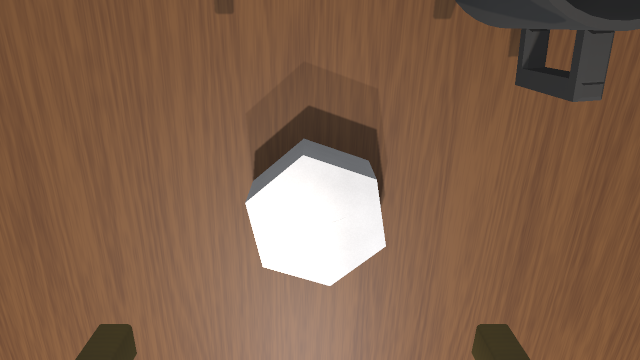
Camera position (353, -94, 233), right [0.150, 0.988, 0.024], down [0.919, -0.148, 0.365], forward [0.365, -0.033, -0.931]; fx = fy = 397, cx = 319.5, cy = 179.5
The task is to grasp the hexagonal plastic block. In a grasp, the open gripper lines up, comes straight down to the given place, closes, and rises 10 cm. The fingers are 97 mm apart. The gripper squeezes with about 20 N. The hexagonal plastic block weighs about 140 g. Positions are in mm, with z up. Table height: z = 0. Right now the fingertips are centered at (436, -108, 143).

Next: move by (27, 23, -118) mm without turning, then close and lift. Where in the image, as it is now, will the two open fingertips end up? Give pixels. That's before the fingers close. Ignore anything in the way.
(270, 219) and (435, 220)

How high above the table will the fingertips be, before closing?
25 mm

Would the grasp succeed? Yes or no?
No

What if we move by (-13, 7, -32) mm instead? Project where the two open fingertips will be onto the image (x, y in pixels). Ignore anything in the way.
(179, 237) and (457, 239)

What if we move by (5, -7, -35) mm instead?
(159, 283) and (420, 283)
